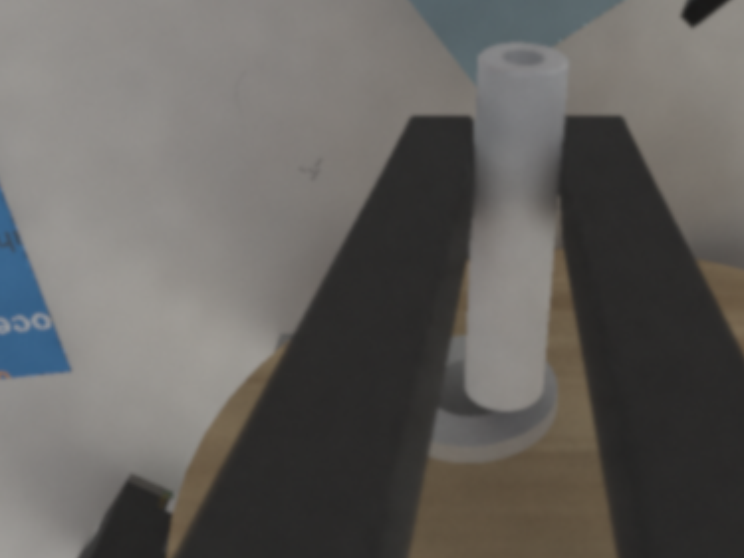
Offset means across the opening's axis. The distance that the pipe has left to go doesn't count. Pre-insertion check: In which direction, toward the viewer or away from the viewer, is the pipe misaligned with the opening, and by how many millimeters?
Toward the viewer, 3.7 mm
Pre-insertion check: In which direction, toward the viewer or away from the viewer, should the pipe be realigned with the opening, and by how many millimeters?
Away from the viewer, 3.7 mm
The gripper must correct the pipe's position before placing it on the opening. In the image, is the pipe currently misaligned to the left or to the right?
To the right
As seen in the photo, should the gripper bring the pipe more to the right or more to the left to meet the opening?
It should bring it more to the left.
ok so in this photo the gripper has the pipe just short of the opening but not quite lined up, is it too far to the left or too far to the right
too far to the right
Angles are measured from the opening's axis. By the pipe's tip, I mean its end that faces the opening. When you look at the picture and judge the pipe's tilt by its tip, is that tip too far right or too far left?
The tip is too far left.
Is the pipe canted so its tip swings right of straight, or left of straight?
Left
